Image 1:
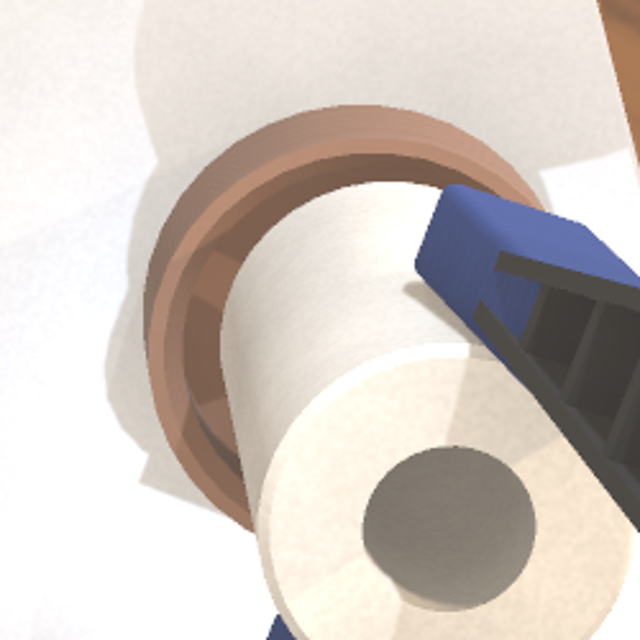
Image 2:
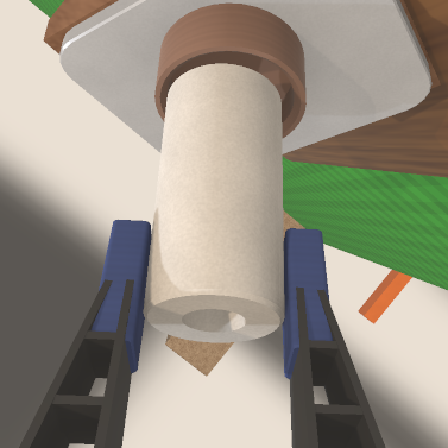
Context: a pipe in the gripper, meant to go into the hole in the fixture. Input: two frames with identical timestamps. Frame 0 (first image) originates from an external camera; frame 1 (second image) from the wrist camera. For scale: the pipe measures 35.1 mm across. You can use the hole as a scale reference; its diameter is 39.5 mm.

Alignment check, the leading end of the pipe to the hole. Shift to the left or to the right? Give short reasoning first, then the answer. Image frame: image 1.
Leading end at x=387, y=343, hole at x=371, y=353
Gap along the axis ≈ 1.7 mm
Pushed straight in, it lands at x=386, y=339
Its miss has a component of 15.7 px to the right
Scale that way ≈ 9.47 px/mm
Offset = 15.7 / 9.47 = 1.7 mm
=> Left

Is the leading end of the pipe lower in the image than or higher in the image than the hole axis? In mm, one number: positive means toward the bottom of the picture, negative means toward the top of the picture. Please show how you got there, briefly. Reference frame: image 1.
Leading end at x=387, y=343, hole at x=371, y=353
Gap along the axis ≈ 1.7 mm
Pushed straight in, it lands at x=386, y=339
Its miss has a component of 12.6 px toward the top of the picture
Scale that way ≈ 9.13 px/mm
Offset = 12.6 / 9.13 = 1.4 mm
=> -1.4
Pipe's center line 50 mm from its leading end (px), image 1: x=430, y=471
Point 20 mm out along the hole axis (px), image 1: x=386, y=401
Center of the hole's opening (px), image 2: x=230, y=104
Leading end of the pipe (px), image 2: x=224, y=106
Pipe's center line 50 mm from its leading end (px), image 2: x=217, y=250
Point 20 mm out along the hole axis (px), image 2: x=228, y=157
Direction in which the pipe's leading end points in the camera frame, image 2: [0.02, -0.88, 0.48]
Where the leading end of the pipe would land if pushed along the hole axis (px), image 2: x=224, y=102

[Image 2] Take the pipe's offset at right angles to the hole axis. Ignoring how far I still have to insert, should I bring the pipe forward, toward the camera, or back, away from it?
I should bring it back.

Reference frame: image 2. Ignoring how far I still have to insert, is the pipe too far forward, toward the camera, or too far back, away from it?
It's too far forward.
